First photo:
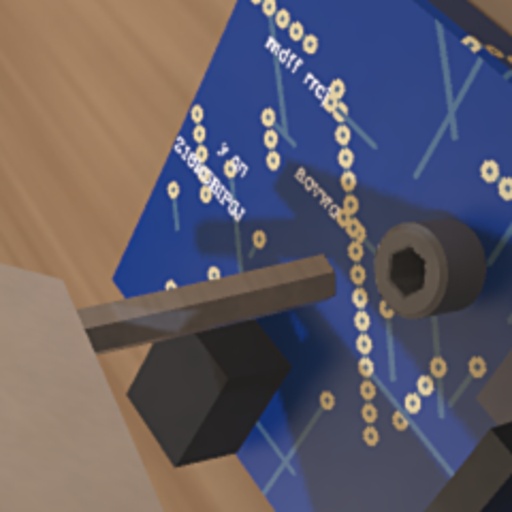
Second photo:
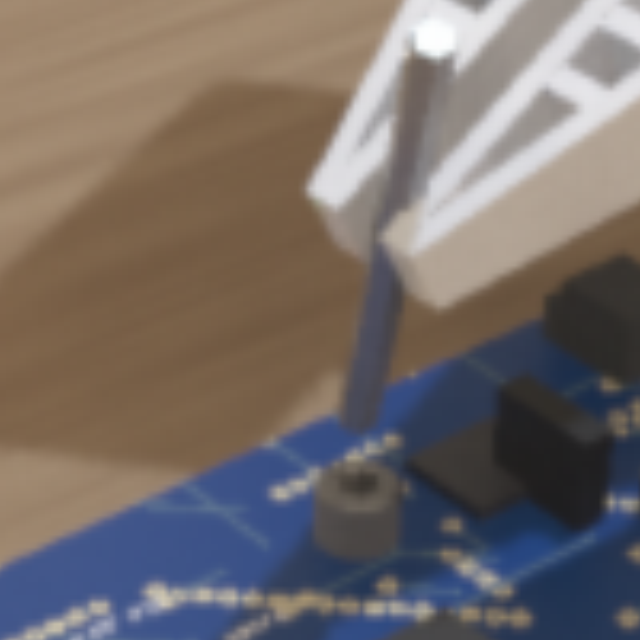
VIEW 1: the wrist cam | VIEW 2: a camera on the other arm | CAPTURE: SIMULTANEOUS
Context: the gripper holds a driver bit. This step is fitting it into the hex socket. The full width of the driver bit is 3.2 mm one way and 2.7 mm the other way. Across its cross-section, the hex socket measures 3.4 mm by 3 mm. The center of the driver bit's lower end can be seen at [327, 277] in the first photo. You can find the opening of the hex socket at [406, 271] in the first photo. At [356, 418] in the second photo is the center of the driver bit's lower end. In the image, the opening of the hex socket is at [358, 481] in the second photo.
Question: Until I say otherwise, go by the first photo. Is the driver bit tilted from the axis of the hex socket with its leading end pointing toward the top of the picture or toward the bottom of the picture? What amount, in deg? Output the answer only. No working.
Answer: Up, 5 deg
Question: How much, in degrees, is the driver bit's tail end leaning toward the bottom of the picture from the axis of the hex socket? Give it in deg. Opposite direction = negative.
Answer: +5
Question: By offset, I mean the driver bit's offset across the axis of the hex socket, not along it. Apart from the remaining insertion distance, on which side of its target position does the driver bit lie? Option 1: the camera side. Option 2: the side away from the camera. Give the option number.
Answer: 2
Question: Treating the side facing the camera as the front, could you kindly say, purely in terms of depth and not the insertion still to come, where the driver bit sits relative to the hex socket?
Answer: Behind it
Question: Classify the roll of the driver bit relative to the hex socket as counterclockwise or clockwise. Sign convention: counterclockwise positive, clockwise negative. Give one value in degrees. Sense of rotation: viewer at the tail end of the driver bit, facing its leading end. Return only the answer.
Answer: -1
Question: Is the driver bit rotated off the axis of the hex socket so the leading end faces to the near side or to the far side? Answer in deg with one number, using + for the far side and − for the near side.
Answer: -21
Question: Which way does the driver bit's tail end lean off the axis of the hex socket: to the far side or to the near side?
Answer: Far side
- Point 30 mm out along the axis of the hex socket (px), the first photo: [22, 321]
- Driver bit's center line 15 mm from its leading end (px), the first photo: [104, 328]
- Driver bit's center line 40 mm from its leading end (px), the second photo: [433, 45]
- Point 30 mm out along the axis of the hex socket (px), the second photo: [375, 116]
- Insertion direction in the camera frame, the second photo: [-0.03, 0.77, 0.64]
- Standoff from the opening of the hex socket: 6.4 mm
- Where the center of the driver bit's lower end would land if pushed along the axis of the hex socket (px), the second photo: [353, 491]
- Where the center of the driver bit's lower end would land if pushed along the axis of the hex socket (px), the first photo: [391, 268]
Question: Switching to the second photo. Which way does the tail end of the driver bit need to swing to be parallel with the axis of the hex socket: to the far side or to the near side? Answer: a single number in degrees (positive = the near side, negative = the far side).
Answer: -21
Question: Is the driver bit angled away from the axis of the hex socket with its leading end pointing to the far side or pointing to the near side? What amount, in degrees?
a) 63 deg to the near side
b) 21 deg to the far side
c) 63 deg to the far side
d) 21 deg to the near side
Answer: b
